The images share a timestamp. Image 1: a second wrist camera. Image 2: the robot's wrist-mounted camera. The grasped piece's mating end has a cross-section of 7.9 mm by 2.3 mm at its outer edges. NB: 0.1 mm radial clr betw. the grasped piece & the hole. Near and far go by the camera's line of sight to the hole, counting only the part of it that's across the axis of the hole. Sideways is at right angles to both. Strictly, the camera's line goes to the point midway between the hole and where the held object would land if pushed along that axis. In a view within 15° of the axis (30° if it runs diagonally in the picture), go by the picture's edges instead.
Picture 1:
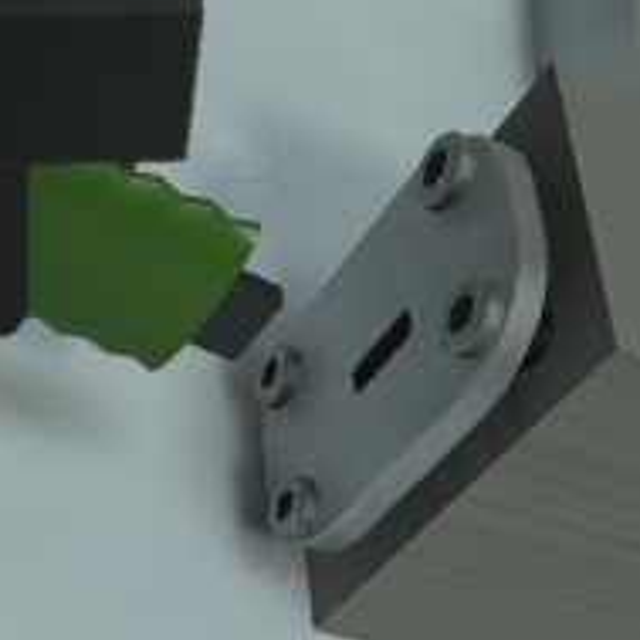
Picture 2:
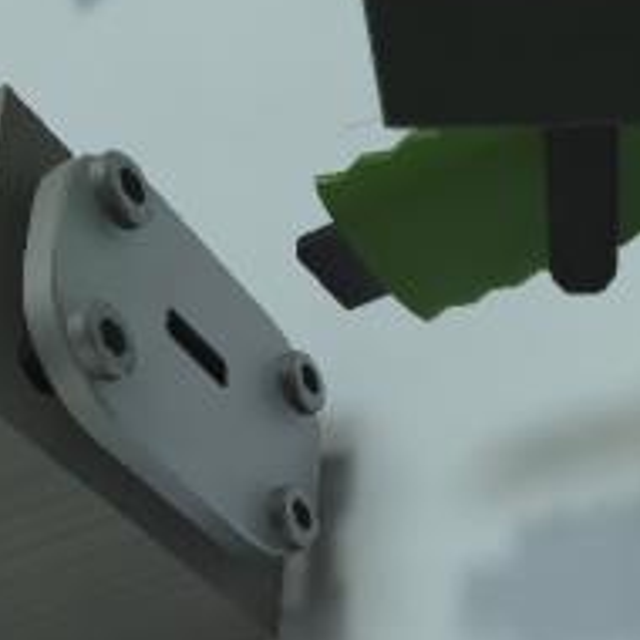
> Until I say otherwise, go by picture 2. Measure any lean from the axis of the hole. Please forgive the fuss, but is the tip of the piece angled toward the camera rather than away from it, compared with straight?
No

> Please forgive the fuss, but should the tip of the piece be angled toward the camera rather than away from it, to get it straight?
Yes

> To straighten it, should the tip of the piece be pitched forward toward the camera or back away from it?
The tip should be pitched forward toward the camera.

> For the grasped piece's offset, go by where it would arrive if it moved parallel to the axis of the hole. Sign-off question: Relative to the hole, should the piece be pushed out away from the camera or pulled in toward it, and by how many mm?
In toward the camera, 1.5 mm

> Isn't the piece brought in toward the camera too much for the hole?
No

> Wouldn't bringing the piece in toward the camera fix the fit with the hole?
Yes

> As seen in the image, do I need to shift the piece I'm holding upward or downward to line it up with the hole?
downward

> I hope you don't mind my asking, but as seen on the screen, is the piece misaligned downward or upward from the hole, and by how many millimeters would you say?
Upward, 1.9 mm

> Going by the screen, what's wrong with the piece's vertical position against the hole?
It's high
